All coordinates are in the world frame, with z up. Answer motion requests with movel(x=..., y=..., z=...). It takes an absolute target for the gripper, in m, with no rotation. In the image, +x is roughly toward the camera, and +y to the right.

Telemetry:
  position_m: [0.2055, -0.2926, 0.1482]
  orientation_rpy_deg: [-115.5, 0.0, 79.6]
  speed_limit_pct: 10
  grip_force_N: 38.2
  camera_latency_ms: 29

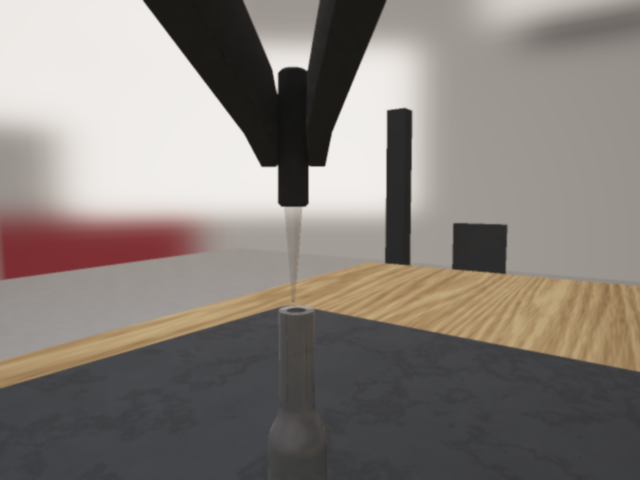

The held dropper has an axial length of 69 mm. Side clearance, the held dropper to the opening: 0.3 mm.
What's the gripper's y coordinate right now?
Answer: -0.2926
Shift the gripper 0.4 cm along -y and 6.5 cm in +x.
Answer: movel(x=0.2705, y=-0.2966, z=0.1482)
